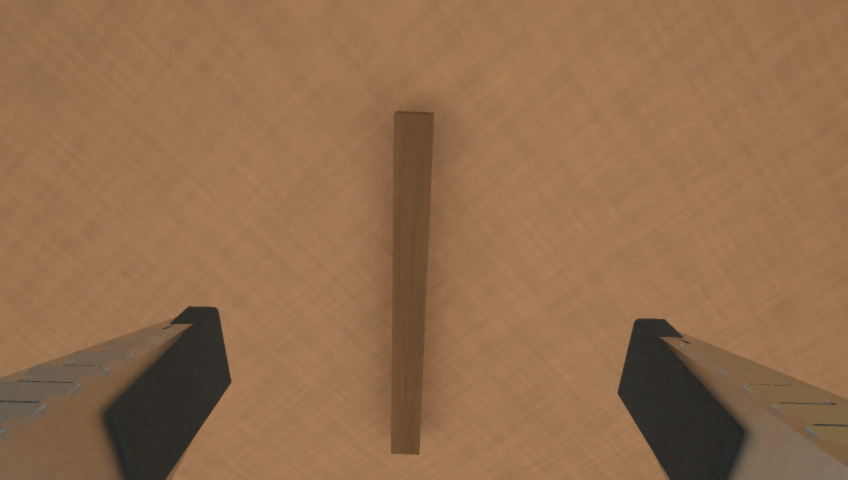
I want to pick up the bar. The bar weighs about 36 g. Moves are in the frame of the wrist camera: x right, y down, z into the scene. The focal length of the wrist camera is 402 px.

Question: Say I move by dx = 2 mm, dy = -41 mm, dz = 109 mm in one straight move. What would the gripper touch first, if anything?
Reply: Nothing

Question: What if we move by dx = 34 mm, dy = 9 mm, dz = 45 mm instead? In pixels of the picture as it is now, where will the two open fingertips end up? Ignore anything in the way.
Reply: (395, 335) and (659, 343)

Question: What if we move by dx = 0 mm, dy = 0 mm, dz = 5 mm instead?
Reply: (237, 340) and (612, 350)

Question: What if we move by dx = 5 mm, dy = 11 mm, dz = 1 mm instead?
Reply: (250, 393) and (643, 405)

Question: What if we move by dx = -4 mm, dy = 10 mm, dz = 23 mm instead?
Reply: (252, 361) and (568, 370)

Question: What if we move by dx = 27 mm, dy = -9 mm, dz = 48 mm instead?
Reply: (375, 282) and (633, 289)

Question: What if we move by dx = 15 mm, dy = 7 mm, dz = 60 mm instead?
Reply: (347, 322) and (583, 329)

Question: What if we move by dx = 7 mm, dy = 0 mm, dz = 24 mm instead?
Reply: (294, 323) and (607, 331)

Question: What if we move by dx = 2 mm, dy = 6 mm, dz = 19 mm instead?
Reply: (269, 347) and (595, 356)
